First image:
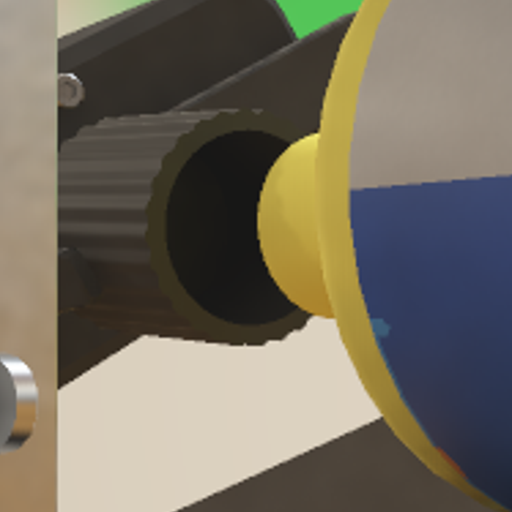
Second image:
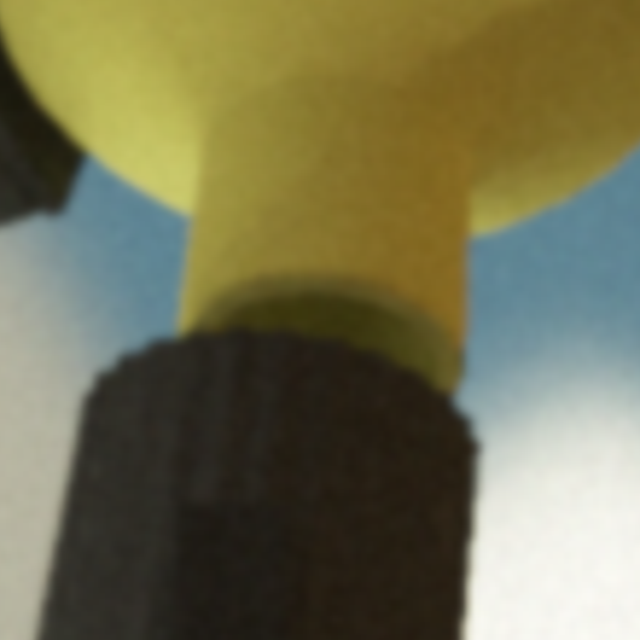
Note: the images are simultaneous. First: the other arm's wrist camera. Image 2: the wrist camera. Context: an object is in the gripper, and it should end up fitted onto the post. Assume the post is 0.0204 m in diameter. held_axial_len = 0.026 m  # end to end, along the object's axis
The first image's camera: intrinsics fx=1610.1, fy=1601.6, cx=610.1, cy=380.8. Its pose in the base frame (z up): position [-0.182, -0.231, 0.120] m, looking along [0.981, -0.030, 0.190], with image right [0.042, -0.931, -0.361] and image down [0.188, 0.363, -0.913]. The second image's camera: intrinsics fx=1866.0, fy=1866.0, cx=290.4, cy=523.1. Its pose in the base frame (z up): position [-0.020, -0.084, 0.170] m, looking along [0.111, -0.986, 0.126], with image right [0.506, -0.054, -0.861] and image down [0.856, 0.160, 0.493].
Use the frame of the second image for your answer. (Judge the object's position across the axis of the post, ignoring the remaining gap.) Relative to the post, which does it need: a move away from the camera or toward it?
away
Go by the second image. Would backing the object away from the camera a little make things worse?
No
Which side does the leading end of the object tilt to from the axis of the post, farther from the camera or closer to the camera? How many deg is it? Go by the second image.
closer, 3 deg
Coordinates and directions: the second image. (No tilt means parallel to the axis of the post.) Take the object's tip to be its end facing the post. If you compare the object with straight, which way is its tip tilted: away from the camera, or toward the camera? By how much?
Toward the camera, 3 degrees
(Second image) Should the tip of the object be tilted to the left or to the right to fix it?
The tip should be tilted to the left.
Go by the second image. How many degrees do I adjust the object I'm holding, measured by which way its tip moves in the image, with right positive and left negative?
-2°
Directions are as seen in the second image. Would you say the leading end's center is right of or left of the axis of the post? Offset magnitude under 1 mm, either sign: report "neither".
left
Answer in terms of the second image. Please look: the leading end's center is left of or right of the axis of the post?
left
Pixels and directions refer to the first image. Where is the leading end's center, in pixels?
(252, 228)
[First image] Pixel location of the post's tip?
(334, 226)
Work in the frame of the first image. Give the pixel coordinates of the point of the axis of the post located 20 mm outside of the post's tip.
(229, 233)
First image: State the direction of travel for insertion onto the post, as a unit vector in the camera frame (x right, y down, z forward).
[0.73, 0.02, -0.68]
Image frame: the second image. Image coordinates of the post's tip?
(319, 367)
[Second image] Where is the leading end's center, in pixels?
(280, 443)
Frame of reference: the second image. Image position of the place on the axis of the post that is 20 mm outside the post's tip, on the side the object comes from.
(299, 618)
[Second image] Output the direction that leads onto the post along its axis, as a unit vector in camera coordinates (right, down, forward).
[0.07, -0.85, 0.52]
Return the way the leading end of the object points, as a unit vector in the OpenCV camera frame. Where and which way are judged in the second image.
[0.11, -0.87, 0.48]
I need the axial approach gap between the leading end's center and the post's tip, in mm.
9 mm
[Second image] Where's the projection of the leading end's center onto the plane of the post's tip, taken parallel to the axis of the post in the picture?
(290, 332)
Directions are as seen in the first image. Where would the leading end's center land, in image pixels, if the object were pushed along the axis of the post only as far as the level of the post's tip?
(301, 224)
